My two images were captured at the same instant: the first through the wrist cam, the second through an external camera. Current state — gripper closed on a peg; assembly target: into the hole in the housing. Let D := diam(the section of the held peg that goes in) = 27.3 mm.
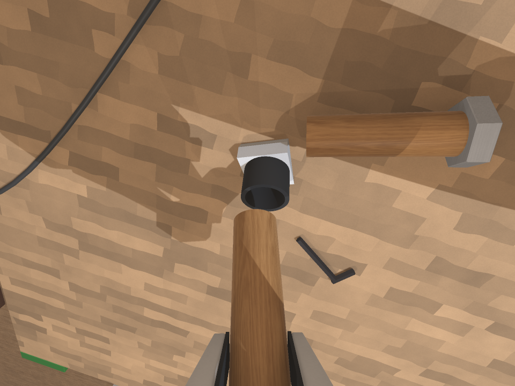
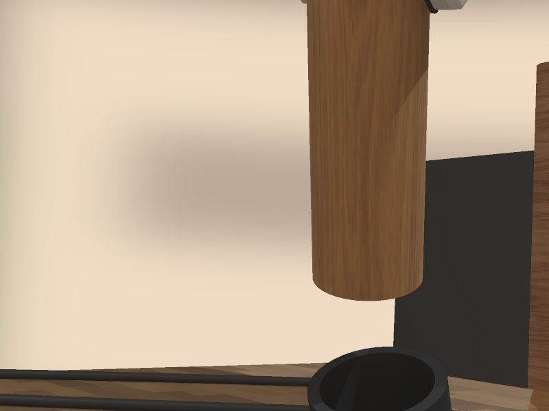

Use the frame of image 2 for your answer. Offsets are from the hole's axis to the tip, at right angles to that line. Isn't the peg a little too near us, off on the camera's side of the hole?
No
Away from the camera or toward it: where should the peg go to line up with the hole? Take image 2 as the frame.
Toward it
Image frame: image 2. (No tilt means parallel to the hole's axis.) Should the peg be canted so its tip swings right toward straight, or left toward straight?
Right
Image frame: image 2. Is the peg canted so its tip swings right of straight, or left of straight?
Left
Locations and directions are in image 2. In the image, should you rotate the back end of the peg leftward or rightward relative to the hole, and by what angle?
Leftward, 7.9°
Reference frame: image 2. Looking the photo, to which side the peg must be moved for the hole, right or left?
Left
